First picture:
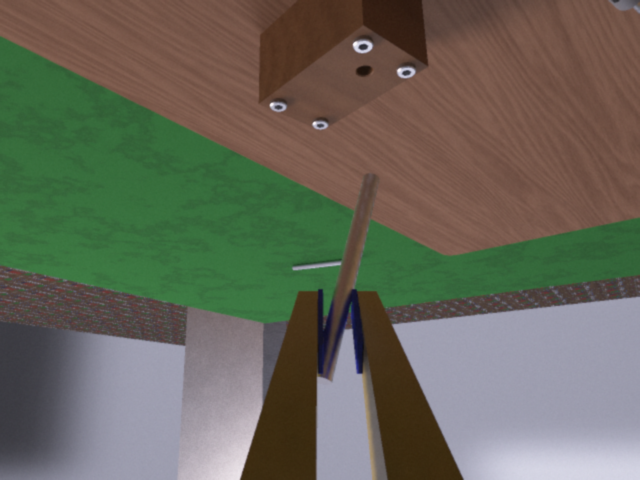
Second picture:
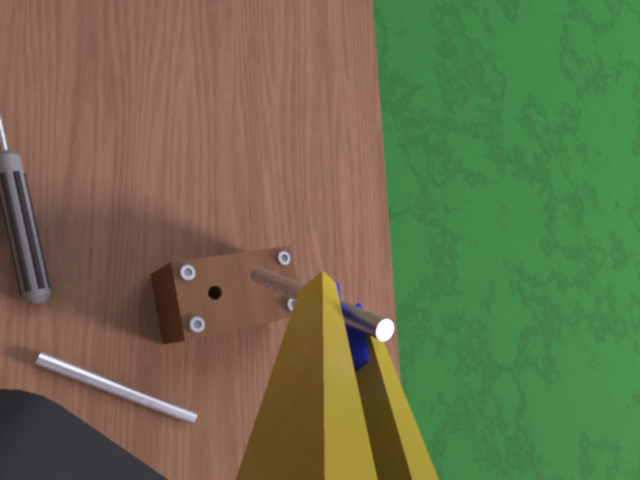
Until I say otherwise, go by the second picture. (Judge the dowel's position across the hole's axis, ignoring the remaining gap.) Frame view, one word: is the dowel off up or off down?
up
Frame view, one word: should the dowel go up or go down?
down
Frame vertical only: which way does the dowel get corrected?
Toward the bottom
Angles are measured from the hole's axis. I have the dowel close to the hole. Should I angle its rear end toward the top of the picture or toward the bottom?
Top
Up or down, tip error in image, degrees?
Up 20°
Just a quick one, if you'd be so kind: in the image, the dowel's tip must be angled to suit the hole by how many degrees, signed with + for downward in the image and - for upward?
+20°
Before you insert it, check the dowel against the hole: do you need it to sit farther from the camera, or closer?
Closer
